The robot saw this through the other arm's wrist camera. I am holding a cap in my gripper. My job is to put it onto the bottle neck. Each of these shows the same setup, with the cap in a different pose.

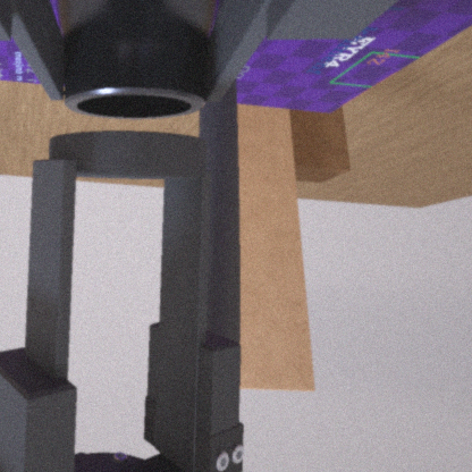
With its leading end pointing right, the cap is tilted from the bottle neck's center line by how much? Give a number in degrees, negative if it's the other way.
0.0
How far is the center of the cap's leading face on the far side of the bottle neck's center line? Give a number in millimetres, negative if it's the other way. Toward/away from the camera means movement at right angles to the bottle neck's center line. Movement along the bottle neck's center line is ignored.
+2
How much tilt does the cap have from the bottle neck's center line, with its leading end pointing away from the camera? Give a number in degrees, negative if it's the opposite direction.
0.0
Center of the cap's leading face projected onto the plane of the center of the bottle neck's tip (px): (127, 109)

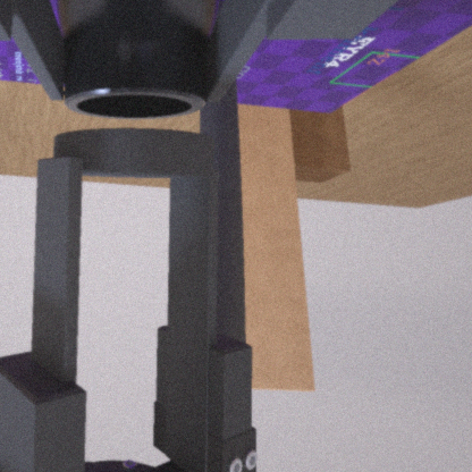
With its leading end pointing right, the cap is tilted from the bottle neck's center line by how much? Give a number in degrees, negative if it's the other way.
0.0
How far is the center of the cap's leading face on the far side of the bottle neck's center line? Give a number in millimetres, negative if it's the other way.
0
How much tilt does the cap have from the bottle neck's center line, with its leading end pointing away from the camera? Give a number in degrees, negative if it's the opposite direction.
0.0
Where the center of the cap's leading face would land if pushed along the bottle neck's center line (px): (133, 107)

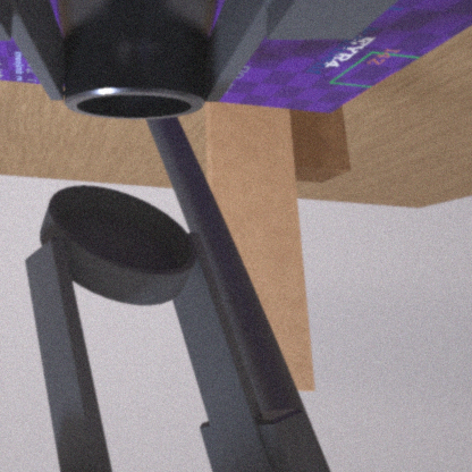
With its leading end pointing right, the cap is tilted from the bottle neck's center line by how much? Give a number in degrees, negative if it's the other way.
+18.8
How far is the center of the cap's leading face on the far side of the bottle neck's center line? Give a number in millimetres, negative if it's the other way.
+3
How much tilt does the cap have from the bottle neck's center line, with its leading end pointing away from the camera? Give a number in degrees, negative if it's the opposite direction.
-24.4
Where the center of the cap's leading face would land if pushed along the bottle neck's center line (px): (126, 109)

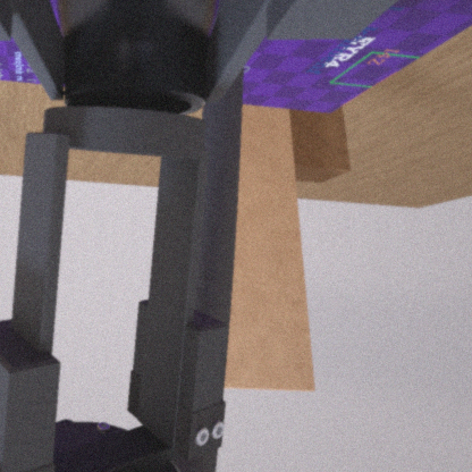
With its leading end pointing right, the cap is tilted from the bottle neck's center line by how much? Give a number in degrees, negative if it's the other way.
+3.6
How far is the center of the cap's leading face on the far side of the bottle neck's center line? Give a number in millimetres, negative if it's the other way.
-2
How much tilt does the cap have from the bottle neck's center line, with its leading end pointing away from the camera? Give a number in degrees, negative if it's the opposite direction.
-4.5
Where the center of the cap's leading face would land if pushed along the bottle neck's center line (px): (124, 106)

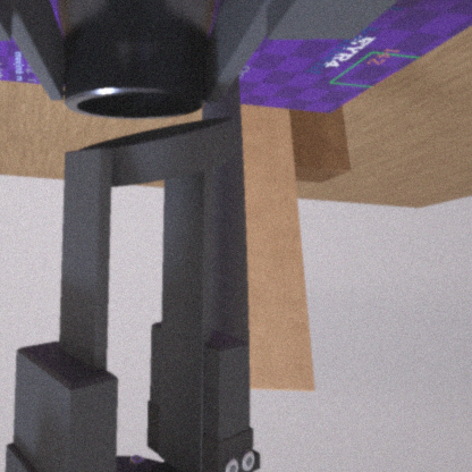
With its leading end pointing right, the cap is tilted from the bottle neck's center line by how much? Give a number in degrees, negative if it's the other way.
-12.8
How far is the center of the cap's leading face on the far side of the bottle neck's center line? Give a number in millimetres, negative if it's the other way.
+2
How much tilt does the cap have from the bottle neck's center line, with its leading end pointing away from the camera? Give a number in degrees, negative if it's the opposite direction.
-11.9
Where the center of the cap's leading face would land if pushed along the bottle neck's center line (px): (152, 109)

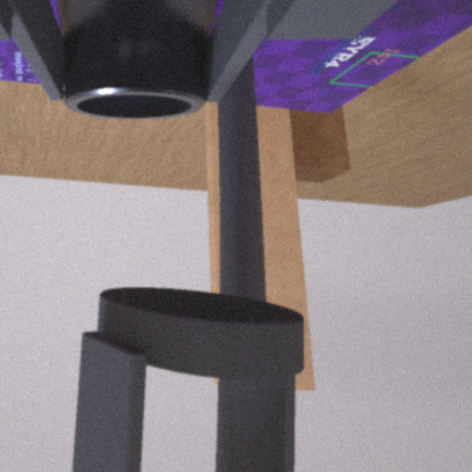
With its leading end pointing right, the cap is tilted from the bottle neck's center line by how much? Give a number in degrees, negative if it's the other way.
+1.8
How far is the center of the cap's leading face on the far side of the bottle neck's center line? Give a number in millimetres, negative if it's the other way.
-21
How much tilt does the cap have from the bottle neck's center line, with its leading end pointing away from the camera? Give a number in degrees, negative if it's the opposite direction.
+4.9
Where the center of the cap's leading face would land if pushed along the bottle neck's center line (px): (199, 91)

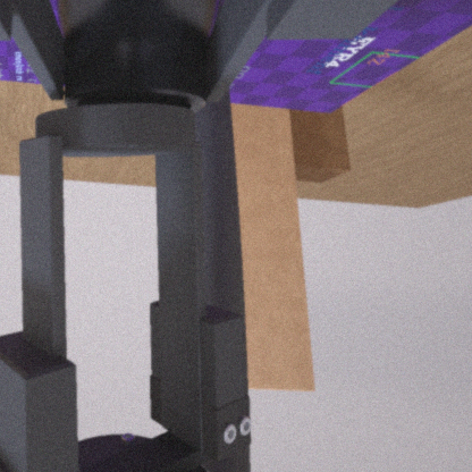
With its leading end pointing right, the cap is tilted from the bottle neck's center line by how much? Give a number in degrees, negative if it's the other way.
-2.7
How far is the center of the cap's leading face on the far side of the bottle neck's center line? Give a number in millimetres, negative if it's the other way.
-1
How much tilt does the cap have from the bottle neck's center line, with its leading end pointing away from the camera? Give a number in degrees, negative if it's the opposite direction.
-1.7
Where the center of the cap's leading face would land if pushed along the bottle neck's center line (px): (114, 107)

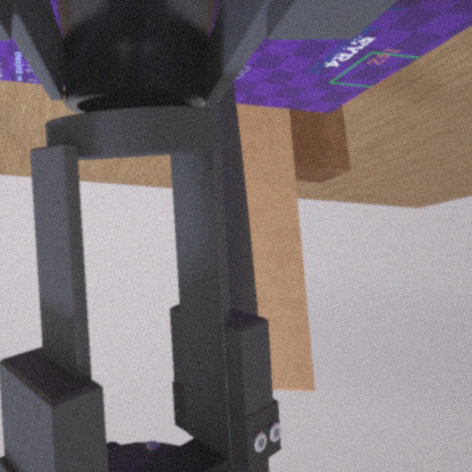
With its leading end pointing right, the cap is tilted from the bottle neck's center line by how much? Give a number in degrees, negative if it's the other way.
-4.9
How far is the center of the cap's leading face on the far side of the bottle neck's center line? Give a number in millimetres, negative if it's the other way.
-8
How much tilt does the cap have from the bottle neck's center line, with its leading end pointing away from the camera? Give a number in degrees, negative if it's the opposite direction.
-3.7
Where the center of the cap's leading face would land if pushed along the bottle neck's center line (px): (128, 102)
